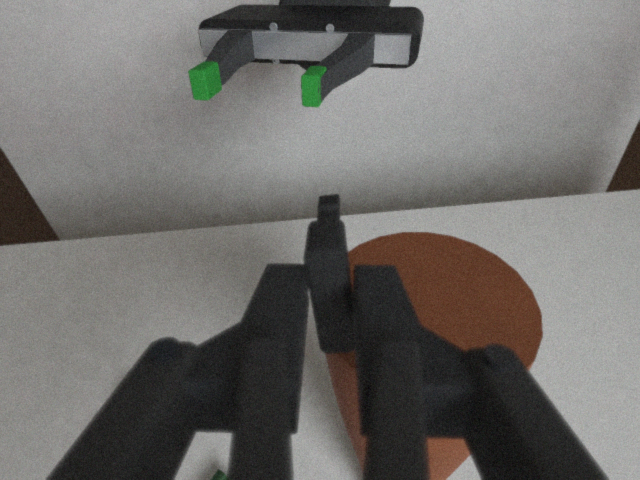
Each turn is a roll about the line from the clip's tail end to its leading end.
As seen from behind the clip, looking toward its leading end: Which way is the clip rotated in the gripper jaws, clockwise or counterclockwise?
Counterclockwise
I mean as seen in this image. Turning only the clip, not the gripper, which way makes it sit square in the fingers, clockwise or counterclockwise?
Clockwise
